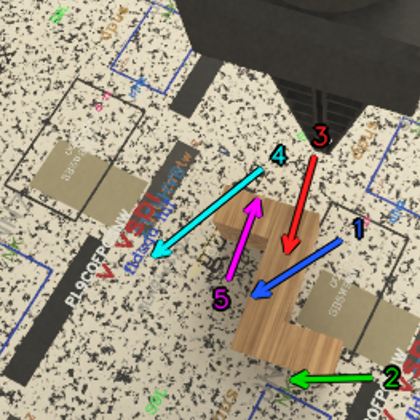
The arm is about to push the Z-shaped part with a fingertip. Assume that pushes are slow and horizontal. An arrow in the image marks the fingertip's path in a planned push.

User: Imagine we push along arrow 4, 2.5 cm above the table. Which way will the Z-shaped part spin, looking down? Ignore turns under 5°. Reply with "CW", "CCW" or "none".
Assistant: CCW
